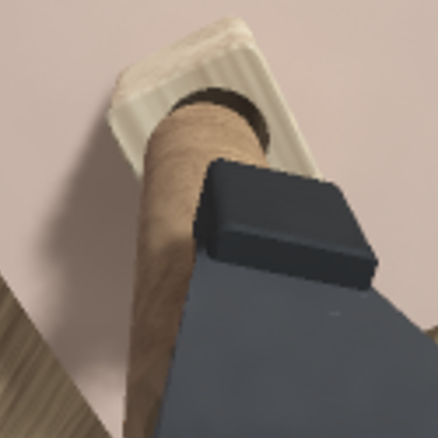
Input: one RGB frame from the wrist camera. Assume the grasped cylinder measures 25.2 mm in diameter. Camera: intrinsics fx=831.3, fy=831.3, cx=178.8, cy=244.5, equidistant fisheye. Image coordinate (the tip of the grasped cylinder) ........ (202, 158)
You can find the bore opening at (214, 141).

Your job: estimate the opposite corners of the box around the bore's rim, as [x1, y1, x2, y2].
[160, 88, 269, 192]
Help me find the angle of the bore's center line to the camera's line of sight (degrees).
17°
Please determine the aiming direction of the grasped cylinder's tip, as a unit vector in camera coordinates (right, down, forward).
[-0.02, -0.36, 0.93]
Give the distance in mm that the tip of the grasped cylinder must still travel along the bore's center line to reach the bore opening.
Hard to tell at this size: roughly 4 to 25 mm. A closer look would settle it.
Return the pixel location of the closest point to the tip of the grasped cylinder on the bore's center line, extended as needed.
(218, 161)
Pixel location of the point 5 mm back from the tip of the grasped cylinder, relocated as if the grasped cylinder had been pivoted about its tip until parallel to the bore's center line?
(203, 165)
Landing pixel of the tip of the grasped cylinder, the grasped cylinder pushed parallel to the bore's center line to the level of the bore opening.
(200, 138)
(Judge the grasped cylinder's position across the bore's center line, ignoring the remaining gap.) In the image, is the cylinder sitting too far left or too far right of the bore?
Left
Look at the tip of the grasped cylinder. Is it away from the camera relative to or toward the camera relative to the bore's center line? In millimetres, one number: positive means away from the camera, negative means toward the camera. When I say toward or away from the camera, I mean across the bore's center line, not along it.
-1.0
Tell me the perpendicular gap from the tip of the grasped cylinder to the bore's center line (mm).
3.4 mm
